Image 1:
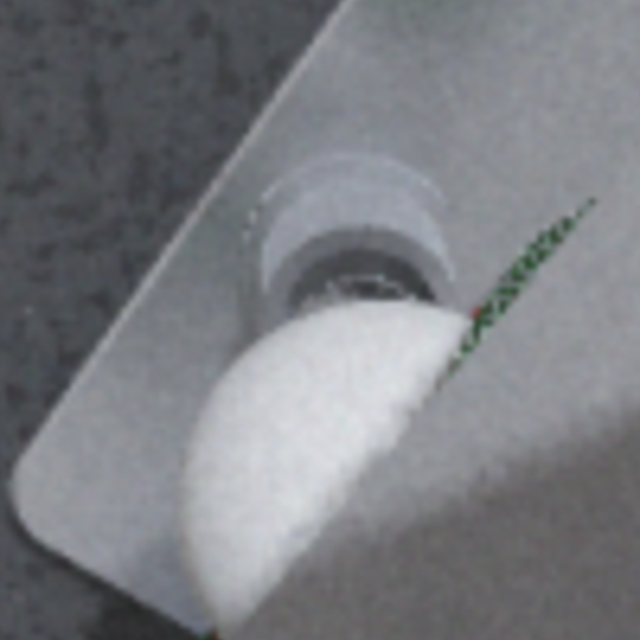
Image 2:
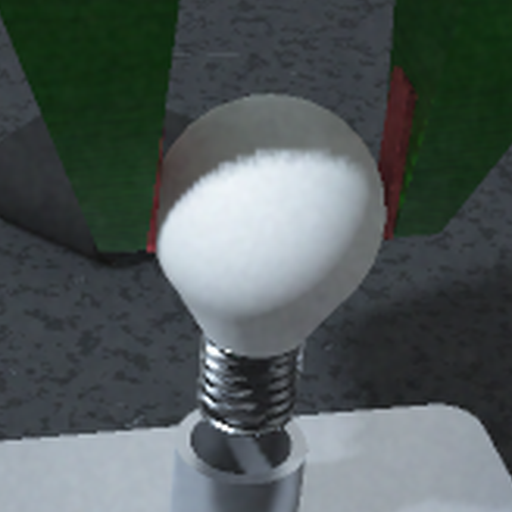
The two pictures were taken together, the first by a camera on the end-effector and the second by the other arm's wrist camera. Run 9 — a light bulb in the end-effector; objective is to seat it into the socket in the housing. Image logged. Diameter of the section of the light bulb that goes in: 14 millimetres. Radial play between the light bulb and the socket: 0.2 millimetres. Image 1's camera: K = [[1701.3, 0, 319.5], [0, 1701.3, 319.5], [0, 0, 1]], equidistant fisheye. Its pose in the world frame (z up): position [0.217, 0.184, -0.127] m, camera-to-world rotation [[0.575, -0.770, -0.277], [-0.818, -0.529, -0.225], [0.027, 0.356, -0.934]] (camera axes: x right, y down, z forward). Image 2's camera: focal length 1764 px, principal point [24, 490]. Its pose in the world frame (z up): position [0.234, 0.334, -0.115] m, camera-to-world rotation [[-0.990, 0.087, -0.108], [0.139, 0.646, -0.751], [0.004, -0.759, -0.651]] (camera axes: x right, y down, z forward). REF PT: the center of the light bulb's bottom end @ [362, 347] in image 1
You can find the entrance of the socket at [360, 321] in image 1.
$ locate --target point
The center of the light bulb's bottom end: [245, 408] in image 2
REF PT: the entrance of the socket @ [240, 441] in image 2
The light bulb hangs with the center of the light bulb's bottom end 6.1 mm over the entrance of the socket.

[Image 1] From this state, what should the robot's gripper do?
It's lined up and straight, so push it straight in.
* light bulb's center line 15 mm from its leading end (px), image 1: [371, 415]
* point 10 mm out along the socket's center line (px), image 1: [366, 363]
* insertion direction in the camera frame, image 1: [-0.03, -0.36, 0.93]
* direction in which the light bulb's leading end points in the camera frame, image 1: [-0.02, -0.35, 0.94]
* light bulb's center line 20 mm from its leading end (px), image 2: [258, 289]
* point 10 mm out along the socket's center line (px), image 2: [246, 385]
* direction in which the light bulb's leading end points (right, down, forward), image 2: [0.00, 0.76, 0.66]
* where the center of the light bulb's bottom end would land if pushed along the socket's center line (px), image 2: [241, 442]
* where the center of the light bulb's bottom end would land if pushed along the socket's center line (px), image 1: [359, 322]
